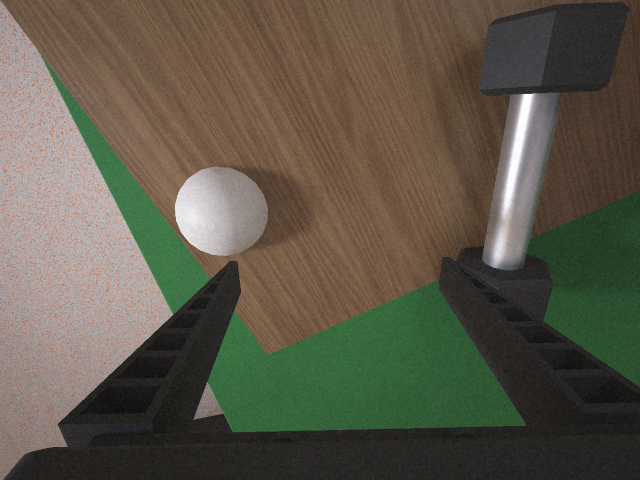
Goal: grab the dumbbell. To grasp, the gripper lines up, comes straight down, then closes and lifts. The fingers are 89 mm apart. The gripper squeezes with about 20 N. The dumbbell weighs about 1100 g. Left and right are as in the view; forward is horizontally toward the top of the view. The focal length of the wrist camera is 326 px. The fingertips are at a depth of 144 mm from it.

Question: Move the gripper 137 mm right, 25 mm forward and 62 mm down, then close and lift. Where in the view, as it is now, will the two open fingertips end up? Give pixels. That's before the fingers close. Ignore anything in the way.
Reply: [489, 186] and [638, 184]

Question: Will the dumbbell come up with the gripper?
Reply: Yes
